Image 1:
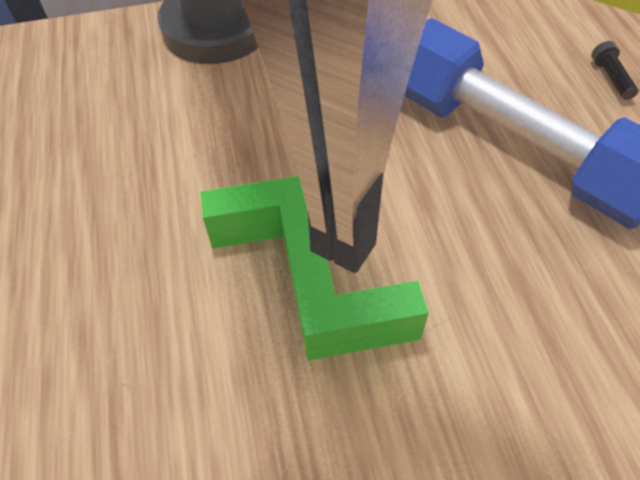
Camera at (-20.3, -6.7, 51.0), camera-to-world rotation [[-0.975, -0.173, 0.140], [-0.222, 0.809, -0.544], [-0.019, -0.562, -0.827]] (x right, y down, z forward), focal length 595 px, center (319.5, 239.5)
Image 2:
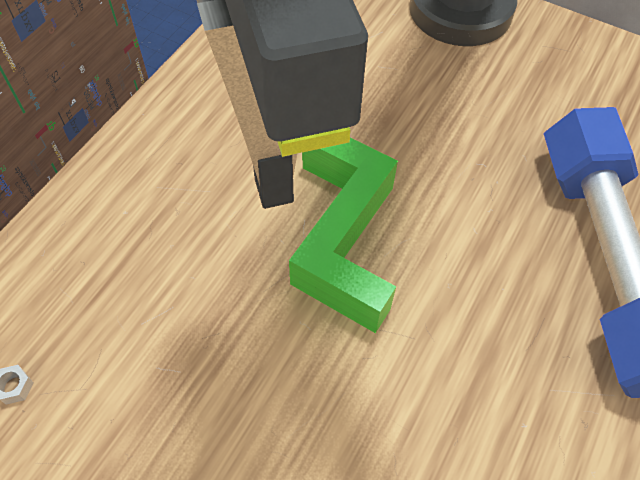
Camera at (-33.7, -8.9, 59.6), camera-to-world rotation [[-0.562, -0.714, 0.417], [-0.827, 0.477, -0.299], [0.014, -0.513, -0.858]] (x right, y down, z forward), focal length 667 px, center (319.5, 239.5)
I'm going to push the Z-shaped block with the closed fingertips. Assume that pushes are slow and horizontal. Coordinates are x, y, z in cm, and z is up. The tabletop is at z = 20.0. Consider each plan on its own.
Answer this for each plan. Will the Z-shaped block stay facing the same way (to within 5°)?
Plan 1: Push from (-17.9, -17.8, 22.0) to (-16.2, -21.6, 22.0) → Yes.
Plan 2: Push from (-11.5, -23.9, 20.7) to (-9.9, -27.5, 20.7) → No.
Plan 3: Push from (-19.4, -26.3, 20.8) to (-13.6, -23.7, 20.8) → Yes.
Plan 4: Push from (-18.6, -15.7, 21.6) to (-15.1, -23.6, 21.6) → Yes.
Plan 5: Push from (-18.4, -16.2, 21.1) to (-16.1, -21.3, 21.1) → Yes.
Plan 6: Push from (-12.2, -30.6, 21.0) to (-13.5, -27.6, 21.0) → Yes.
